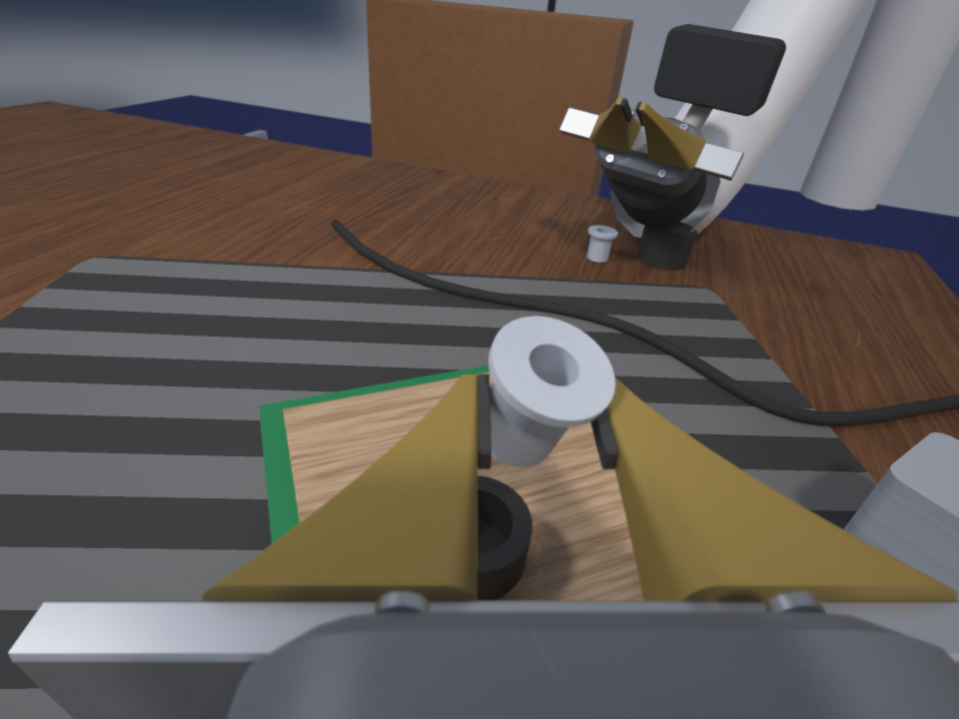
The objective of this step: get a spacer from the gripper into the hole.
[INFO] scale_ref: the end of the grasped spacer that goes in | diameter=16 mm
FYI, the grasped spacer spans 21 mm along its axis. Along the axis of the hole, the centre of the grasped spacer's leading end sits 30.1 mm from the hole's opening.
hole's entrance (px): (474, 519)
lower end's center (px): (515, 430)
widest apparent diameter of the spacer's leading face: 82 px
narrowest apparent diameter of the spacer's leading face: 65 px
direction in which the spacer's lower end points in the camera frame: [-0.25, 0.61, 0.75]
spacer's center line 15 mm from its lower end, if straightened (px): (524, 368)
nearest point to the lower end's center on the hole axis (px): (484, 421)
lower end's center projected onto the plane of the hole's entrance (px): (500, 527)
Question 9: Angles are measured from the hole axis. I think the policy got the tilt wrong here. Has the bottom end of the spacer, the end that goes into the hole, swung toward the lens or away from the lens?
away
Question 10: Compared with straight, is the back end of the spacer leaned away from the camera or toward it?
Toward the camera
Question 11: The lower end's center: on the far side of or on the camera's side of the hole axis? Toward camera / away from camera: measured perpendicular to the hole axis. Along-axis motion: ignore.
camera's side
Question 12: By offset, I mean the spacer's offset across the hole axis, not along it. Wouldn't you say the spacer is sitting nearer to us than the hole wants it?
Yes
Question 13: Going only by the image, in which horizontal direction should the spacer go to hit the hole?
Leftward
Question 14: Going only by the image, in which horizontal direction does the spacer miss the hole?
Rightward
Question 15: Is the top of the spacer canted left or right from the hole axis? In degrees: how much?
12° right
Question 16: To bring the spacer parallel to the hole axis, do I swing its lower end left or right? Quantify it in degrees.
12° right
